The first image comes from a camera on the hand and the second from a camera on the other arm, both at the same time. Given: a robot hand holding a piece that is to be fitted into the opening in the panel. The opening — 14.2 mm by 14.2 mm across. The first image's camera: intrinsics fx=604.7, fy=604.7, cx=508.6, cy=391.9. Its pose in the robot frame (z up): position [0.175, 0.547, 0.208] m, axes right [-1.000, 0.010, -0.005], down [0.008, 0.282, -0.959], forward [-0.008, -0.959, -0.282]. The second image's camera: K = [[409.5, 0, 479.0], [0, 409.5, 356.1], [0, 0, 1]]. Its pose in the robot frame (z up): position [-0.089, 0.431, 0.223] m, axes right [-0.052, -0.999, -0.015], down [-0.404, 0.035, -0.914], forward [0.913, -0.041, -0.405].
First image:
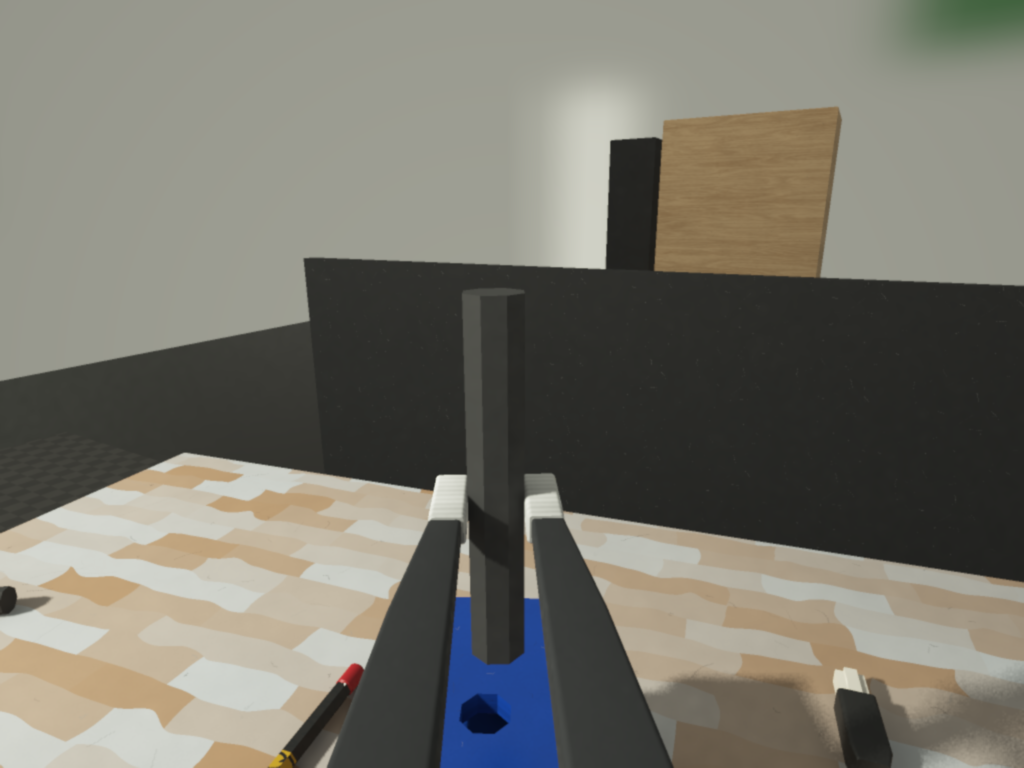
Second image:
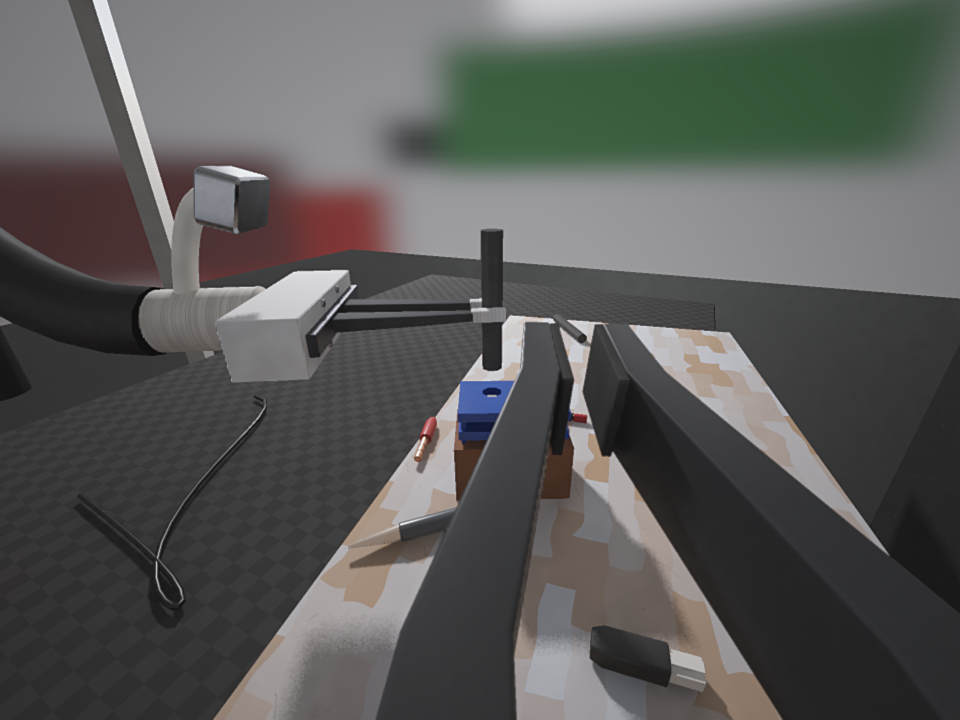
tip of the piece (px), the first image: [498, 646]
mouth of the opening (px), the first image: [485, 713]
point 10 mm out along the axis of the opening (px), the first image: [484, 683]
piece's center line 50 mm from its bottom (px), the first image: [495, 476]
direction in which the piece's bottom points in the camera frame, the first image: [0.01, 0.96, 0.28]
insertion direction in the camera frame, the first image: [0.01, 0.96, 0.28]
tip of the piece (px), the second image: [492, 367]
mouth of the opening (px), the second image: [491, 391]
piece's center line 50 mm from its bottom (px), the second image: [491, 299]
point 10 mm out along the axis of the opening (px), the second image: [491, 380]
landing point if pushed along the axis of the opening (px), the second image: [492, 394]
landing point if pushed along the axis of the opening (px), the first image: [498, 713]
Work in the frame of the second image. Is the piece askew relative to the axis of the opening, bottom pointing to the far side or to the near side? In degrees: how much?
0°
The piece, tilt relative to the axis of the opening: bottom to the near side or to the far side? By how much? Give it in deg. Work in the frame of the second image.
0°
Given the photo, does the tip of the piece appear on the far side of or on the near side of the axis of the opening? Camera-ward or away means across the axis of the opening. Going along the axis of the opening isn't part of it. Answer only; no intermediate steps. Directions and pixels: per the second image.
near side
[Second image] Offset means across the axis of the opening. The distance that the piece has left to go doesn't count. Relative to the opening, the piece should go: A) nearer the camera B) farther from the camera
B
